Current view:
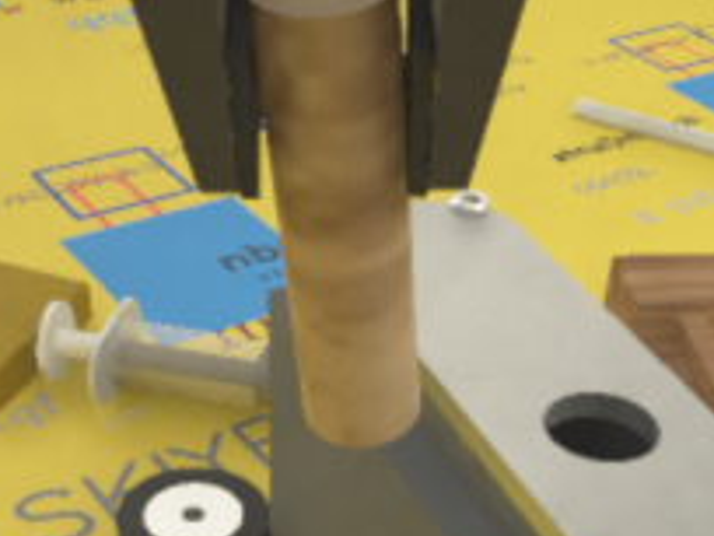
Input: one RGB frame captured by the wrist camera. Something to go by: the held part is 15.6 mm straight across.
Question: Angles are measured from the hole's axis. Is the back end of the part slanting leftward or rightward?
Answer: It slants leftward.
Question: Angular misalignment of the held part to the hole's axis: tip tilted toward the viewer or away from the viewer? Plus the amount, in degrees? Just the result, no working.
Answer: Away, 8°
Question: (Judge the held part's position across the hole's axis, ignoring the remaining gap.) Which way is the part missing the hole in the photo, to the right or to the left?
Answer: It's missing it to the left.
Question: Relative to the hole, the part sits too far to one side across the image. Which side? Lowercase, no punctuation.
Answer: left
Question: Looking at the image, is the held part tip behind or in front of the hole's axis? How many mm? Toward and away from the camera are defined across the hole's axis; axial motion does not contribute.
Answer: In front, 4.0 mm
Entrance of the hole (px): (601, 426)
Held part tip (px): (362, 406)
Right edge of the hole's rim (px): (660, 433)
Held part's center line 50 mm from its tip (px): (328, 53)
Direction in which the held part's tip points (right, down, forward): [0.05, 0.62, 0.78]
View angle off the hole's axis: 55°
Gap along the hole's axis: 1.4 mm
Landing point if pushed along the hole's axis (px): (361, 415)
